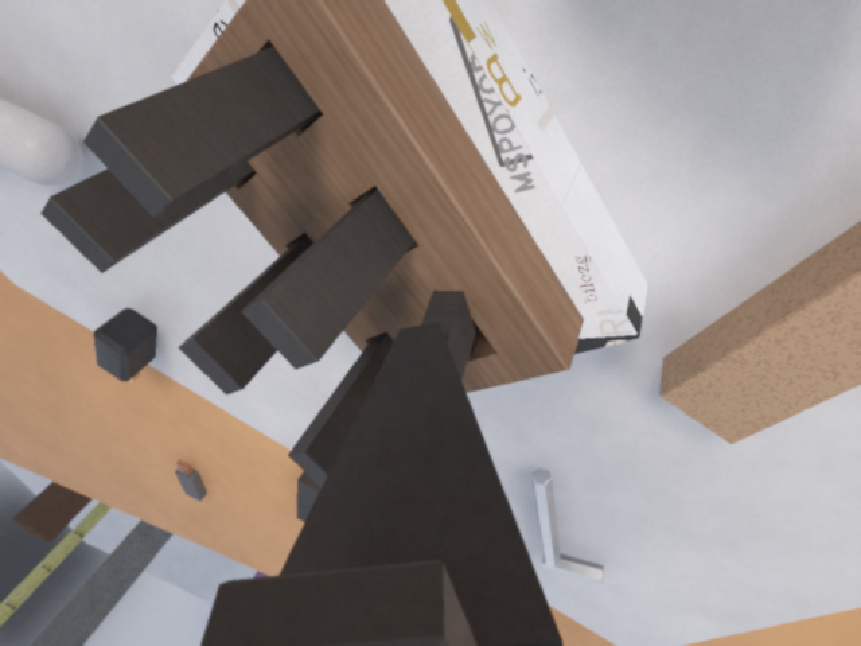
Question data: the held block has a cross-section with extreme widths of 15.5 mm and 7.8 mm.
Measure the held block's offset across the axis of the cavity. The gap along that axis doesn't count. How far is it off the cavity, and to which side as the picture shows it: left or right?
5 mm to the left
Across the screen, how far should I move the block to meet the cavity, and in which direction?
5 mm to the right
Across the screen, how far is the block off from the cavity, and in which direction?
5 mm to the left
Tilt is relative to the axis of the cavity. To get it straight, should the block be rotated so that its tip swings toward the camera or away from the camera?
Away from the camera
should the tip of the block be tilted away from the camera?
yes
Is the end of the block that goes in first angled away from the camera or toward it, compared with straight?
toward
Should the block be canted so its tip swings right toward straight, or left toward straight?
Right
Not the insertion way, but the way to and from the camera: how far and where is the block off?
10 mm too close to the camera
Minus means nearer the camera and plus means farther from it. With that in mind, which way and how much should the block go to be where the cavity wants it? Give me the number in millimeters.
+10 mm
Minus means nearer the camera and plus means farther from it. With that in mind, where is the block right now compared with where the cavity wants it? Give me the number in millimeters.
-10 mm
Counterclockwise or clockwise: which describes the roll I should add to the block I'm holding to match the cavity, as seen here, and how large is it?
Counterclockwise, 26.8°.
